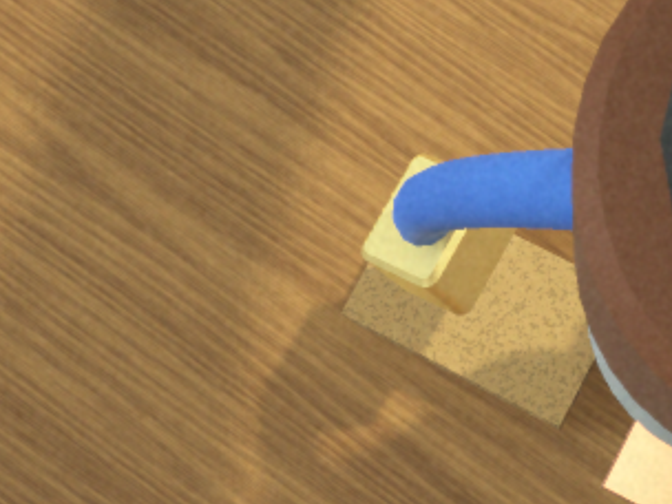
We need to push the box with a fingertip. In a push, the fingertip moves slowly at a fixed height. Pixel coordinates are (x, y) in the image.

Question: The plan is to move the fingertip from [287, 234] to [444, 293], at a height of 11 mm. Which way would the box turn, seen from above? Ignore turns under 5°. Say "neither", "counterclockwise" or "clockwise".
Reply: neither
